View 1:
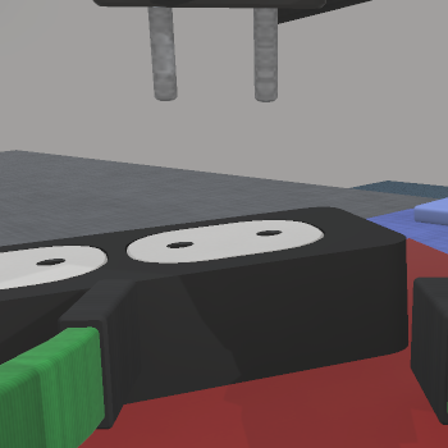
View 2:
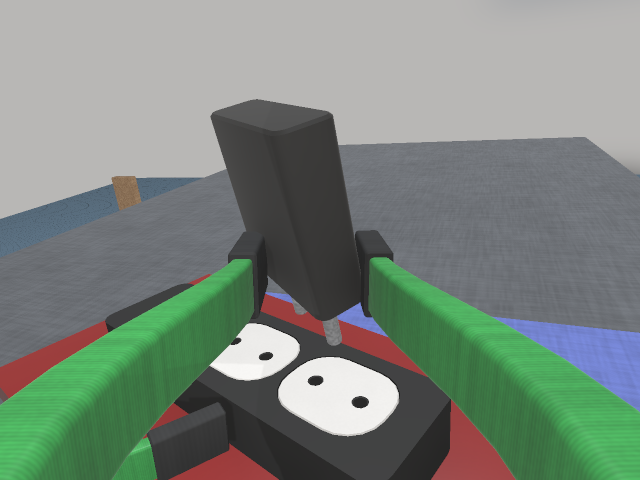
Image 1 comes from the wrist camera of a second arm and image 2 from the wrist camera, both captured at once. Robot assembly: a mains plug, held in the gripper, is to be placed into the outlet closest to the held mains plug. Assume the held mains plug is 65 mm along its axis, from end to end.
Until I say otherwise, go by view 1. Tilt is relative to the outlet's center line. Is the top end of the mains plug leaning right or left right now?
Right

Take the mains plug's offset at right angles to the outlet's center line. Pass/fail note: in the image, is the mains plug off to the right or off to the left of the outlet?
Off to the right

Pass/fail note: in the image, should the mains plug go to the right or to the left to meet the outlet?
To the left

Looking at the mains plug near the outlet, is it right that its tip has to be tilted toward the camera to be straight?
Yes

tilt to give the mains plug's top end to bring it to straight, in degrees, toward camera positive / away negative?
-11°

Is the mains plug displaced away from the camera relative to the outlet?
No

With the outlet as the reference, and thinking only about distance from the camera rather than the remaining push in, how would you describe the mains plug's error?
Closer to the camera than the target
